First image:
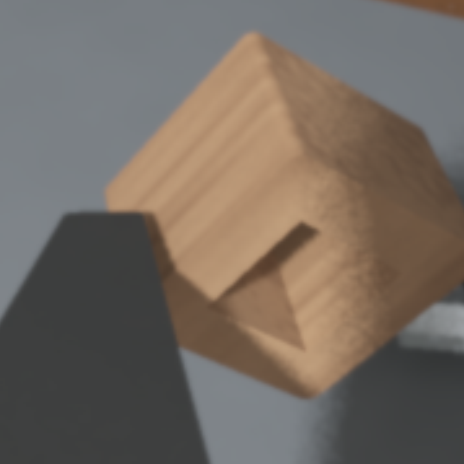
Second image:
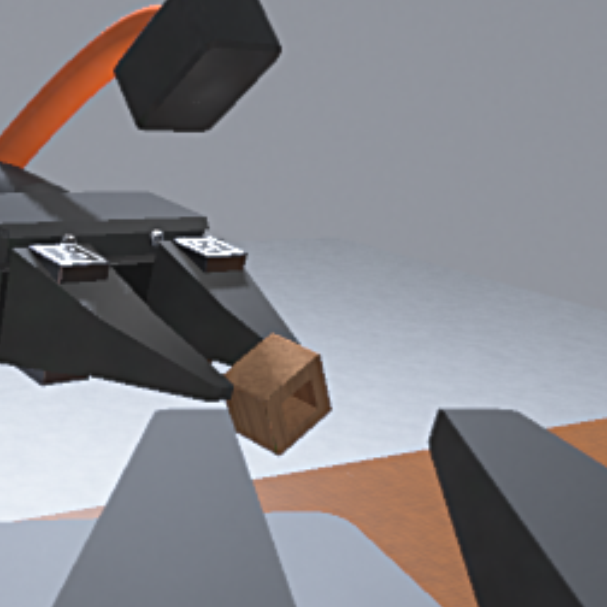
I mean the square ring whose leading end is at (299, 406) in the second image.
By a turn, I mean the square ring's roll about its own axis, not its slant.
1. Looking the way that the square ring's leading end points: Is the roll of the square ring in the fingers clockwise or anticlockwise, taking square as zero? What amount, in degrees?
Clockwise, 31.9°

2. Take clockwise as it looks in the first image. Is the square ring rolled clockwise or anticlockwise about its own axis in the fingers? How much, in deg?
Clockwise, 31.9°

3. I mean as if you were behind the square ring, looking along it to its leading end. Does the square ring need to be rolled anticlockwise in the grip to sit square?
Yes

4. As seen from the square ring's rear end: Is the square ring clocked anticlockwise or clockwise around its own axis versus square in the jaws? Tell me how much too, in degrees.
Clockwise, 31.9°

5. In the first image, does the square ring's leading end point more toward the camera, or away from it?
Away
